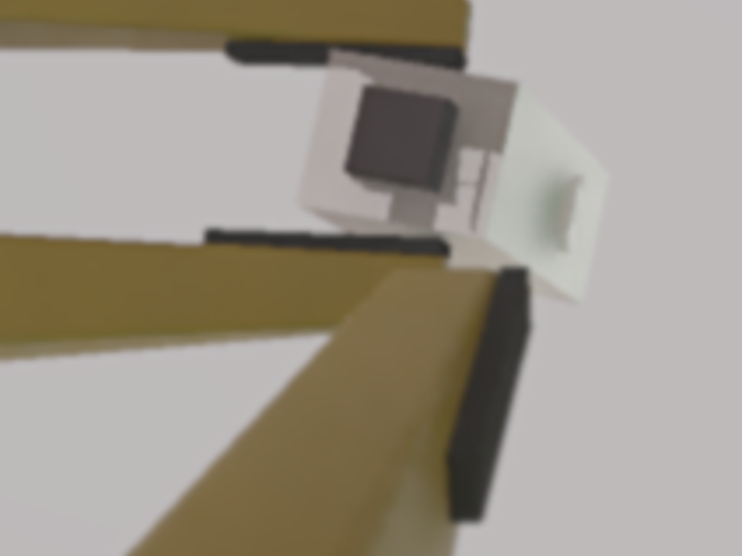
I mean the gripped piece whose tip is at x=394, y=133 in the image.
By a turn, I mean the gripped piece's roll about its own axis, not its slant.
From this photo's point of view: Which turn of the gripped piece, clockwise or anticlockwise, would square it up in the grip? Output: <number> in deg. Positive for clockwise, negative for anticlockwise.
-8
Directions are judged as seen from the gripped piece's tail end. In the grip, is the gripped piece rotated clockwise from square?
no
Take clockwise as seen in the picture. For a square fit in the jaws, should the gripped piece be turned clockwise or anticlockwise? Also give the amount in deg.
anticlockwise, 8°
